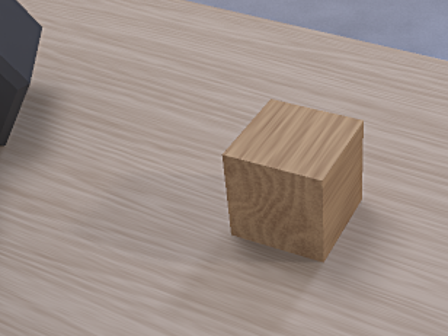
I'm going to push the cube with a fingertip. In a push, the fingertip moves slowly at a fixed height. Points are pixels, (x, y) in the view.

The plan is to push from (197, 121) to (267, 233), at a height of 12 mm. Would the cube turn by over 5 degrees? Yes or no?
Yes
